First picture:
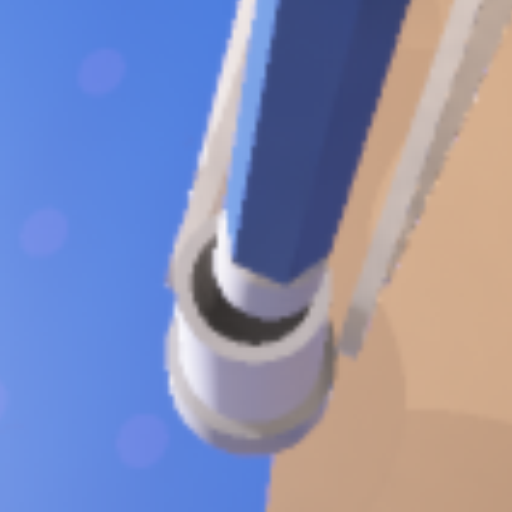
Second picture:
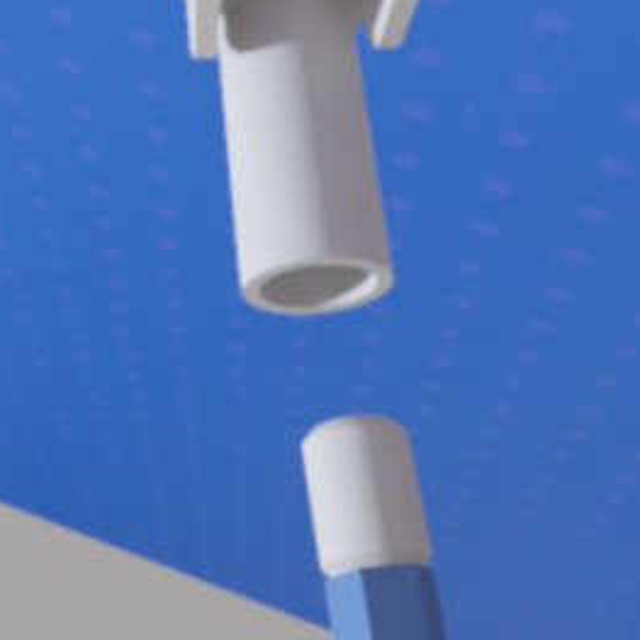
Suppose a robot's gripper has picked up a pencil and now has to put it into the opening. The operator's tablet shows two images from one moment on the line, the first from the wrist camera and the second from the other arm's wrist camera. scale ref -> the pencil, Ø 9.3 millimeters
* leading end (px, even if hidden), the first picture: (268, 267)
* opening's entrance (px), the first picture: (252, 283)
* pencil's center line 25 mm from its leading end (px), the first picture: (287, 186)
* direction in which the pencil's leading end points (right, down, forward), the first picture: [0.04, 0.40, 0.91]
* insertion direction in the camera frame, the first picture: [0.08, 0.39, 0.92]
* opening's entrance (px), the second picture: (317, 287)
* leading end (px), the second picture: (353, 428)
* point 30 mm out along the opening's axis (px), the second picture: (361, 635)
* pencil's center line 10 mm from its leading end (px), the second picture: (373, 545)
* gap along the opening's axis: 13.0 mm
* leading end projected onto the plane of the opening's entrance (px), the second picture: (334, 290)
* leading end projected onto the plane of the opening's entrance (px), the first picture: (267, 301)
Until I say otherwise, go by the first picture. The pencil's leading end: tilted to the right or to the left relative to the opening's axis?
left
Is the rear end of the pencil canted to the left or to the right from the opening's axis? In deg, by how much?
right, 3°
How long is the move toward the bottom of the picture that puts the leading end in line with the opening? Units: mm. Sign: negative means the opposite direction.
-1.6
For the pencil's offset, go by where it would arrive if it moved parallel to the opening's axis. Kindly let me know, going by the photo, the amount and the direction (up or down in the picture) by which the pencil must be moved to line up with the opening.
Up, 1.6 mm
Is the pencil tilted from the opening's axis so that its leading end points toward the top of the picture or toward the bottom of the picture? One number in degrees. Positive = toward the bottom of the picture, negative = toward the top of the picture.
0
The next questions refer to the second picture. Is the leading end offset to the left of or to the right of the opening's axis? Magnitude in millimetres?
right, 1.6 mm
